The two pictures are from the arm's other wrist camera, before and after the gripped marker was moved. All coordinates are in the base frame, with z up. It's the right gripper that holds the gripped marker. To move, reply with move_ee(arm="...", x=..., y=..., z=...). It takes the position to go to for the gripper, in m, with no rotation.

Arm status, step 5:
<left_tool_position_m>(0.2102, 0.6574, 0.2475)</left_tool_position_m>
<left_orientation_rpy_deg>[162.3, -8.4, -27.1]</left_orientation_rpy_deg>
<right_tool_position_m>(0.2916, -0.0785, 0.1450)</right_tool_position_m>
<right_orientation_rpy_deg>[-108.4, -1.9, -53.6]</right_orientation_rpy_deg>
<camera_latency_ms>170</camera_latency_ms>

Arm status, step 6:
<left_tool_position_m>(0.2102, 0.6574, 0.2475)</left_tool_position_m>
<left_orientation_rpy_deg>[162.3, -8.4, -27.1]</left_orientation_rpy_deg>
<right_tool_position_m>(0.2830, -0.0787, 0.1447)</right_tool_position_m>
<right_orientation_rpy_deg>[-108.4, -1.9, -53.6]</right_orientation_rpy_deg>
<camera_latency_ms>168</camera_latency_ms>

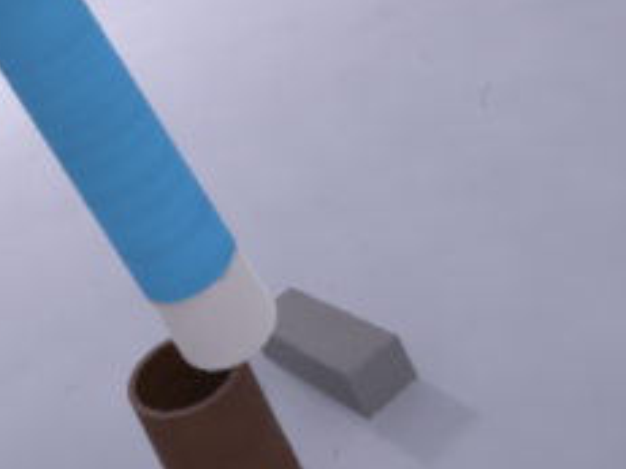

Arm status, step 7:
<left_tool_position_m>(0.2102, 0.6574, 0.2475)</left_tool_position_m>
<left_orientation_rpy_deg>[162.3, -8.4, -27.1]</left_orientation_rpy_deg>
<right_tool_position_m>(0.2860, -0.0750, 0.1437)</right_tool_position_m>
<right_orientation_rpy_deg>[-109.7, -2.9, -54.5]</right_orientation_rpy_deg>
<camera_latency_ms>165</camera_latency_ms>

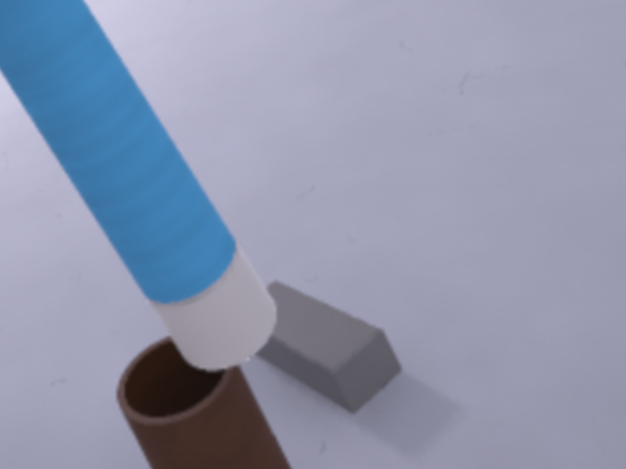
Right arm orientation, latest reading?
[-109.7, -2.9, -54.5]
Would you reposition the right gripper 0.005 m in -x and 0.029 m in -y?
move_ee(arm="right", x=0.2810, y=-0.1040, z=0.1437)
